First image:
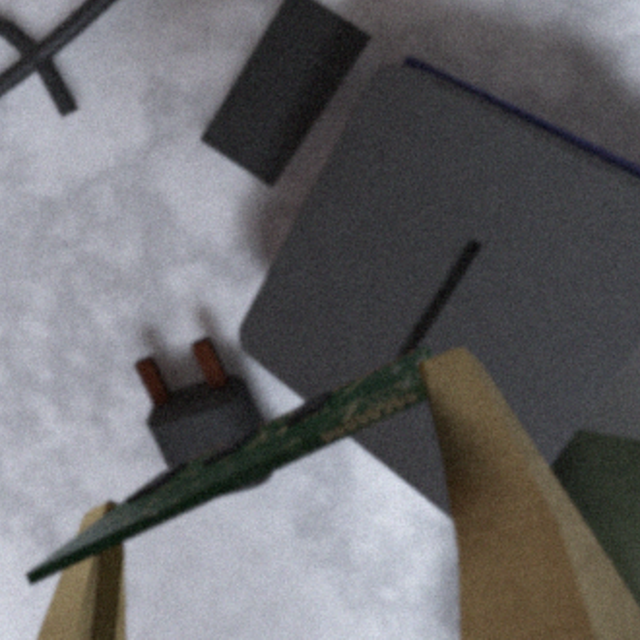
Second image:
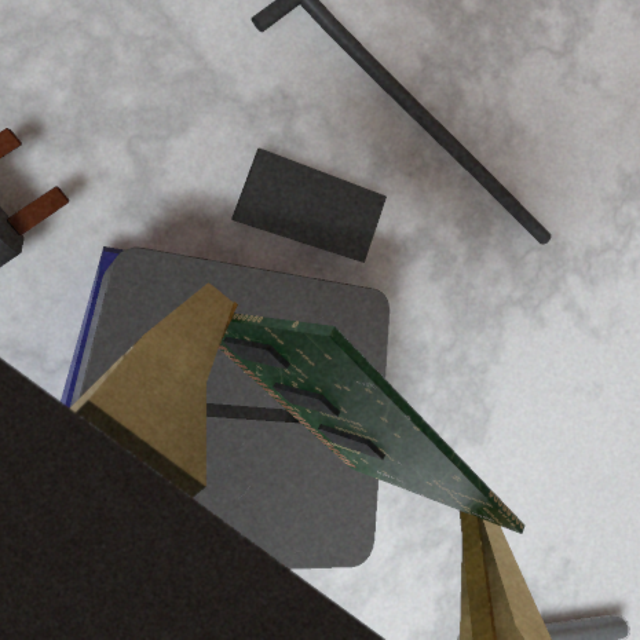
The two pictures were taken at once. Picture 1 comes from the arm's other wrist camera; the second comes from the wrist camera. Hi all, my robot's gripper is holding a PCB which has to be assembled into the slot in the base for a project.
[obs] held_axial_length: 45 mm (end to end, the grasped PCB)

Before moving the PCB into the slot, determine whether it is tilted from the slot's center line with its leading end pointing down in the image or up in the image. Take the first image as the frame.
Down
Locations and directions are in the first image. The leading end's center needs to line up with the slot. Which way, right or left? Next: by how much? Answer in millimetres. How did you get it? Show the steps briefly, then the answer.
Leading end at (289,416), slot at (416,336)
Gap along the axis ≈ 60.9 mm
Pushed straight in, it lands at (394,333)
Its miss has a component of 21.8 px left
Scale that way ≈ 4.03 px/mm
Offset = 21.8 / 4.03 = 5.4 mm
Final answer: Right, 5.4 mm
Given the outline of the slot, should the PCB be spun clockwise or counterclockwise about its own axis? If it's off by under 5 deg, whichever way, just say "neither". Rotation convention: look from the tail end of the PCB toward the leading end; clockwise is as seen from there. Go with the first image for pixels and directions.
Counterclockwise
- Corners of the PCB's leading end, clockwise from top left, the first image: (163,472), (423,345), (427,354), (166,480)
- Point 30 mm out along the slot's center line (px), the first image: (376,371)
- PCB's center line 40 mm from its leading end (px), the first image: (221,482)
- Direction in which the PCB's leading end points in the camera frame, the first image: [0.31, 0.12, 0.94]
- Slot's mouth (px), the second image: (209,410)
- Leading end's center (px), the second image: (275,394)
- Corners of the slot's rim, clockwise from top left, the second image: (104,394), (302,410), (301,423), (101,409)
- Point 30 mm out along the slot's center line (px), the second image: (240,414)
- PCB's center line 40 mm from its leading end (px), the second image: (416,435)
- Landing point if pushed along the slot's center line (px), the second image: (202,391)
